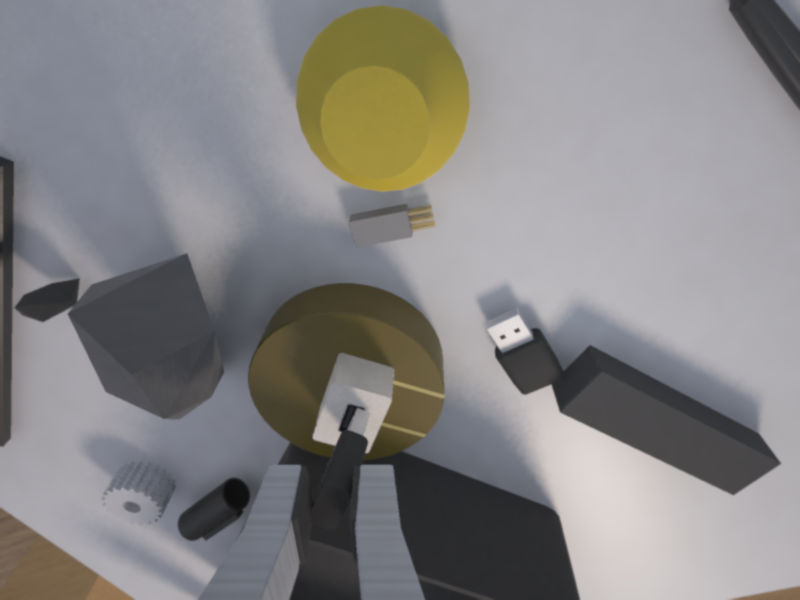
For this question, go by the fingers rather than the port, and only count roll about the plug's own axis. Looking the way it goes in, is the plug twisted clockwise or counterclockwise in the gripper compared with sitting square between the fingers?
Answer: It's twisted clockwise in the gripper.
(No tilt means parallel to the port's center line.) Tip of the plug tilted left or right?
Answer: Right
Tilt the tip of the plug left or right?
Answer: Left
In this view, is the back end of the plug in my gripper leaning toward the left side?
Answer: Yes
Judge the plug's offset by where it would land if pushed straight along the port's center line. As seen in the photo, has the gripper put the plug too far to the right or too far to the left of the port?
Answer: It has put it too far to the right.
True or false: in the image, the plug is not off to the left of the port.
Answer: True
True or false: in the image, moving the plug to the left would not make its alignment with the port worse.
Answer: True
